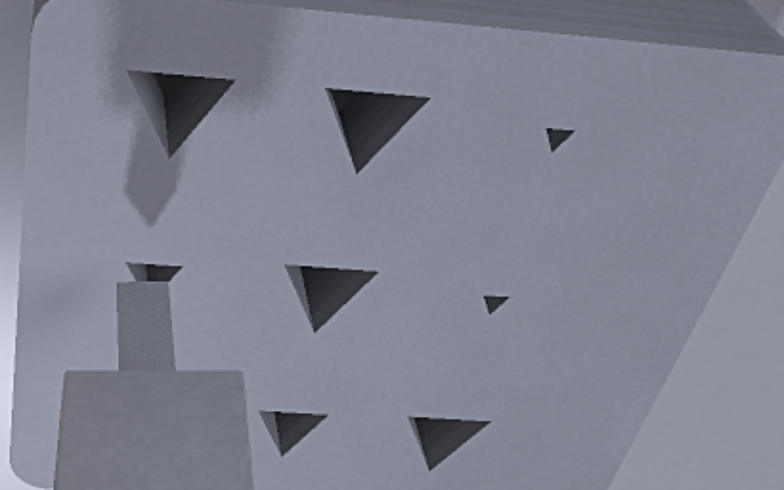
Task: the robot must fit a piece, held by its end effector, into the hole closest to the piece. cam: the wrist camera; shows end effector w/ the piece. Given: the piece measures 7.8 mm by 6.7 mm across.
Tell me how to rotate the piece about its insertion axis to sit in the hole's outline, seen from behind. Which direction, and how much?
Clockwise, 7 degrees
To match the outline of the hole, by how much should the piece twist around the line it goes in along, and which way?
Clockwise, 7°.
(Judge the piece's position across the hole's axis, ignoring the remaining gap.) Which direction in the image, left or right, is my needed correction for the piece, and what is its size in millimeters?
Right, 1.7 mm
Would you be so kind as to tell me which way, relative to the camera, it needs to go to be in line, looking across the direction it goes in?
Away from the camera
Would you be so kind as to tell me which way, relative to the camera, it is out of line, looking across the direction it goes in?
Toward the camera
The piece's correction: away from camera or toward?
Away from the camera.
